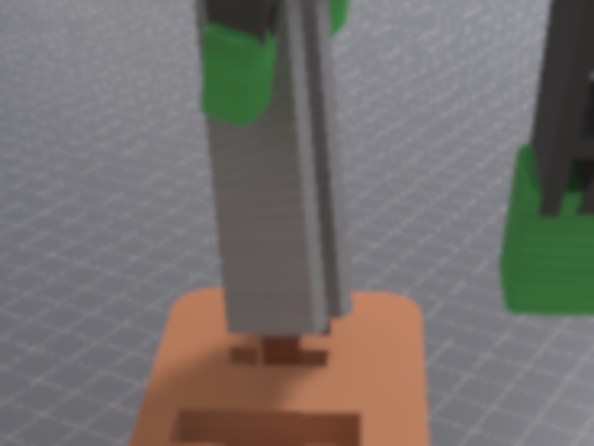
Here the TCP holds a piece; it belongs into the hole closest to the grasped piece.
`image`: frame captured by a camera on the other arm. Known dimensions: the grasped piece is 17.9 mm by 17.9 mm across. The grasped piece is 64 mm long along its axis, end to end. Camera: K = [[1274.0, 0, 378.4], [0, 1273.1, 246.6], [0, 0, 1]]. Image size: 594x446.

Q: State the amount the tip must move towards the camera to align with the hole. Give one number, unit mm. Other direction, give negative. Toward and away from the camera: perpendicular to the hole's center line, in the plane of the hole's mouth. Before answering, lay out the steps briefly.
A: Tip at [291, 322], hole at [280, 340]
Gap along the axis ≈ 6.1 mm
Pushed straight in, it lands at [291, 350]
Its miss has a component of 9.6 px closer to the camera
Scale that way ≈ 2.56 px/mm
Offset = 9.6 / 2.56 = 3.8 mm
Answer: -3.8
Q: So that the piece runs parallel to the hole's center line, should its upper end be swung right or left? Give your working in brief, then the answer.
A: Tip at [291, 322]
30 mm back along its center line: [277, 164]
If it were straight, that would be at [291, 174]
The difference has a component of 14.1 px left
At about 5.52 px/mm, that's 14.1 / 5.52 = 2.6 mm
Its upper end leans asin(2.6 / 30) = 5° that way, so its tip points right
Answer: Right
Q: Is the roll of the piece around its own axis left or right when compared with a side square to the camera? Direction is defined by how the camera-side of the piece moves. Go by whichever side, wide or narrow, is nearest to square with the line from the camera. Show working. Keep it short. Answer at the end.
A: Across its tip, its midline runs from [249, 321] to [334, 323]
Square to the camera, that would run from [243, 326] to [338, 317]
So it's rolled about 26° left
Answer: Left
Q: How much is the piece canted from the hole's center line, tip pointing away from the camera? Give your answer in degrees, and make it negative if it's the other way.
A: -15
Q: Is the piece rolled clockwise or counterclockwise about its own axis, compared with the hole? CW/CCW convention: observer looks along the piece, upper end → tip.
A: Clockwise
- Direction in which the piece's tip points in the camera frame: [0.07, 0.98, 0.19]
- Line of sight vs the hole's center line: 61 deg
